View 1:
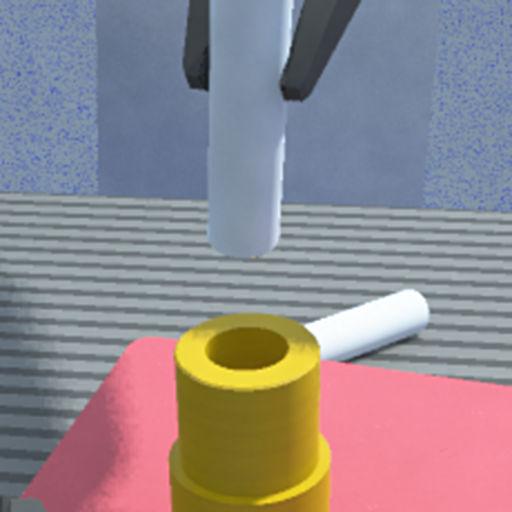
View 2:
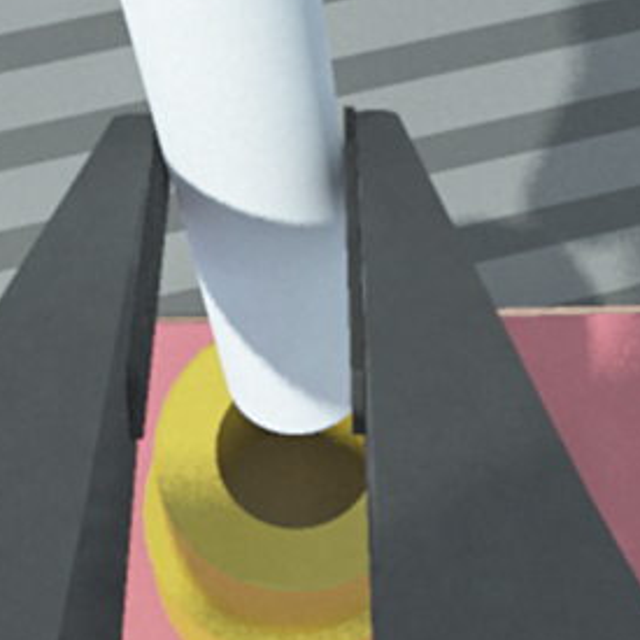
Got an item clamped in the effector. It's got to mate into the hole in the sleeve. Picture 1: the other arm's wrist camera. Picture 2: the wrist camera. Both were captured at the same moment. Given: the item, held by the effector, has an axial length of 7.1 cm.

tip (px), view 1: (242, 241)
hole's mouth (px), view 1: (246, 348)
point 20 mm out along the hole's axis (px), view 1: (244, 241)
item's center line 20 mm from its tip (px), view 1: (246, 135)
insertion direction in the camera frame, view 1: [0.09, 0.78, 0.61]
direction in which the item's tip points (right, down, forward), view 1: [0.06, 0.65, 0.76]
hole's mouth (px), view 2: (296, 448)
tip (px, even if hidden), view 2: (300, 372)
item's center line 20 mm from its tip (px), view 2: (274, 245)
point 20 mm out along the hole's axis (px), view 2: (300, 383)
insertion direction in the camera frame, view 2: [-0.08, 0.38, 0.92]
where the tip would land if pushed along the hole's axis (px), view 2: (296, 439)
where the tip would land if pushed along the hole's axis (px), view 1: (245, 350)
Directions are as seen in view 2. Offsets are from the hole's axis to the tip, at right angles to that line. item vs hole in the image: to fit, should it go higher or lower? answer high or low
low
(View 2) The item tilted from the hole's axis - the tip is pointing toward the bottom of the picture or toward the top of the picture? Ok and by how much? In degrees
9° down
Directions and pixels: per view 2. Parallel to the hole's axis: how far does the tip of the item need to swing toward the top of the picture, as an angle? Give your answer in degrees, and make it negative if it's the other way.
9
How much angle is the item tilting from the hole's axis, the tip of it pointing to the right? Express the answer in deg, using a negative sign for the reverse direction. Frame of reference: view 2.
6
